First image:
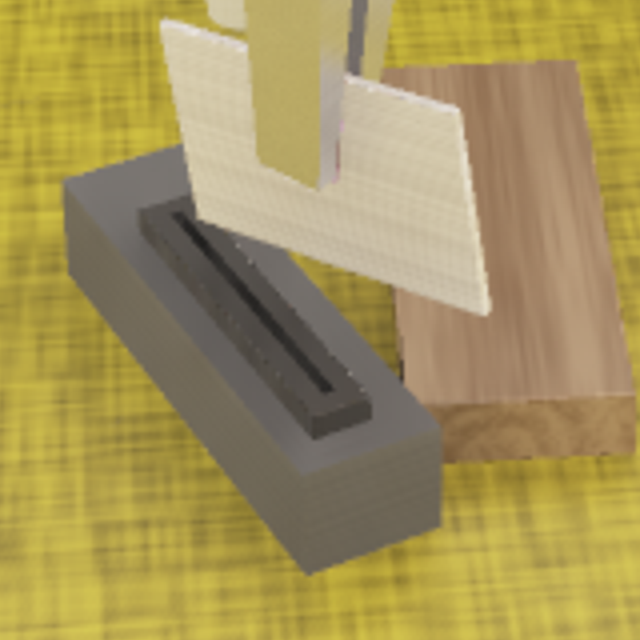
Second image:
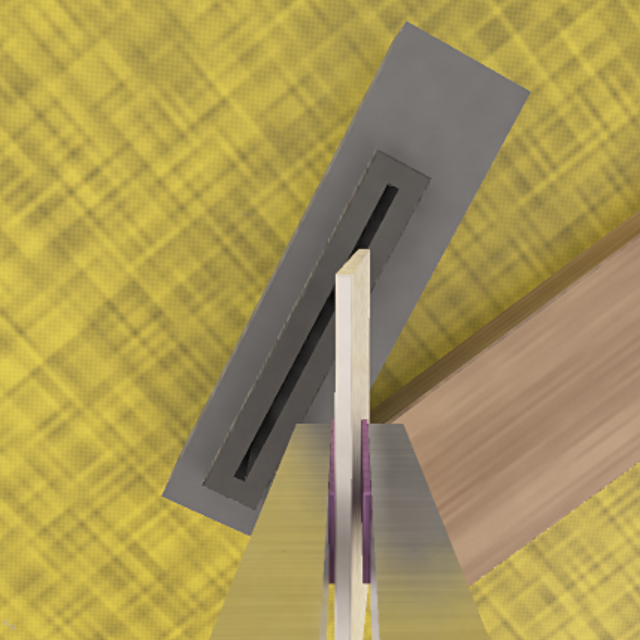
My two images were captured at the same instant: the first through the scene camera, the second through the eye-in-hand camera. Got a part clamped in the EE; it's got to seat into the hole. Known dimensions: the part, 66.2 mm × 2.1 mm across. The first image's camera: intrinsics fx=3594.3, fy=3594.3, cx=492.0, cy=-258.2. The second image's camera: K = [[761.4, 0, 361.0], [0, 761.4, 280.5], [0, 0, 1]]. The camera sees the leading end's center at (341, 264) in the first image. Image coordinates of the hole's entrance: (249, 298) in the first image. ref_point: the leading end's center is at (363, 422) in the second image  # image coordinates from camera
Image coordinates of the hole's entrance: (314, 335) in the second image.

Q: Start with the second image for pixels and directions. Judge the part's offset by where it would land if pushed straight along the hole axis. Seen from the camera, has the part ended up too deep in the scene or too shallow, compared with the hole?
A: Too deep
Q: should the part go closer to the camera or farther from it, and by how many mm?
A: closer to the camera, 16.2 mm
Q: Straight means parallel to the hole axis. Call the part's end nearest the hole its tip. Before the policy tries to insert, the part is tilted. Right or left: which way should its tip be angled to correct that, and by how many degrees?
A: Left, 7 degrees
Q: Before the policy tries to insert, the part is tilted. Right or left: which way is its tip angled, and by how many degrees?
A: Right, 7 degrees
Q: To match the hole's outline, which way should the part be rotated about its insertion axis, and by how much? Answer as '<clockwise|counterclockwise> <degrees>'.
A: clockwise 28
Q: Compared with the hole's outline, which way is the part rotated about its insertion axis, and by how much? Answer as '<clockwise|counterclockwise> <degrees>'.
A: counterclockwise 28
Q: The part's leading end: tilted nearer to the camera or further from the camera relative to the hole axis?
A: Further
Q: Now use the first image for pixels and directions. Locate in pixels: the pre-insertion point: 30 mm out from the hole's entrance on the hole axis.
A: (243, 166)
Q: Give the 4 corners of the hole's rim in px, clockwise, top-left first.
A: (170, 215), (182, 211), (334, 389), (322, 393)
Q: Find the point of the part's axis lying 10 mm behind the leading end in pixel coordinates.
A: (334, 223)
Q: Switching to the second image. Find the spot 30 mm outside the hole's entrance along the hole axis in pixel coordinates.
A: (316, 378)
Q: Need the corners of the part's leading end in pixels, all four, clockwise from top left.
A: (358, 253), (370, 253), (367, 583), (357, 583)
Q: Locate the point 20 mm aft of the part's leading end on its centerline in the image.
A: (356, 457)
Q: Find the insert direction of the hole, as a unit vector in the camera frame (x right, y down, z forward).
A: [-0.07, -0.16, 0.99]
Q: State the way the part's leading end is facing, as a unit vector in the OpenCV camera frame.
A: [0.06, -0.11, 0.99]
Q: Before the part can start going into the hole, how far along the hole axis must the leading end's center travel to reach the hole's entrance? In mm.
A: 8.2 mm
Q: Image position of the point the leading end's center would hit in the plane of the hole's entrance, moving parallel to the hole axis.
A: (360, 408)
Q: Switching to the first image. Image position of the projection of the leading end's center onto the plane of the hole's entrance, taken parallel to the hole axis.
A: (342, 300)
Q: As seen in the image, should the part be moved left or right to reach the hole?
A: Left
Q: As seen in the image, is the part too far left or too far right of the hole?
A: Too far right
